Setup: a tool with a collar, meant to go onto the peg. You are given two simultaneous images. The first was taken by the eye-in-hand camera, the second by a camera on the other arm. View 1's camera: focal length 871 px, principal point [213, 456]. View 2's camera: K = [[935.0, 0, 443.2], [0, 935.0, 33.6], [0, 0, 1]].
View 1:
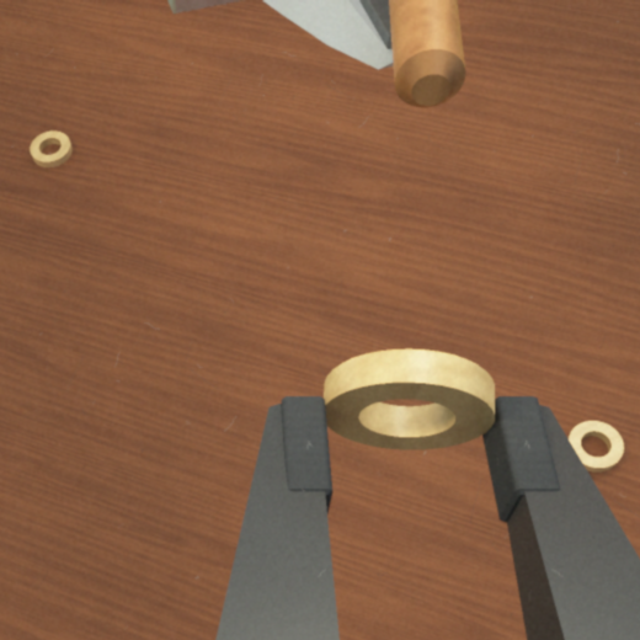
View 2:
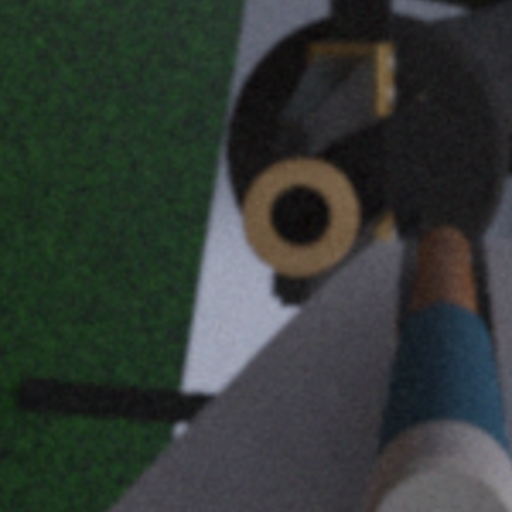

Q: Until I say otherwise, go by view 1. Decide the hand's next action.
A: Tilt the collar's tail end 5 degrees to the right and 6 degrees nearer to the camera, pivoting on its leading end. Move the collar 5 mm to the right and 26 mm nearer to the camera. Then slide it straight on.
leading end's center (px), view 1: [407, 387]
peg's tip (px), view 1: [430, 90]
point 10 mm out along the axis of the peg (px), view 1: [437, 155]
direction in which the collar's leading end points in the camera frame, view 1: [0.11, -0.93, 0.35]
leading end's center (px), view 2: [299, 217]
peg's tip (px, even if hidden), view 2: [443, 249]
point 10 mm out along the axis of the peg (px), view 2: [443, 237]
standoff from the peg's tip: 23 mm
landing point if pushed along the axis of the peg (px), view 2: [278, 241]
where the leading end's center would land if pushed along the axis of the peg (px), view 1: [398, 249]

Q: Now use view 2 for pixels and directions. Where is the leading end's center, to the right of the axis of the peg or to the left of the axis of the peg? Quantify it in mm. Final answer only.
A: 26 mm left
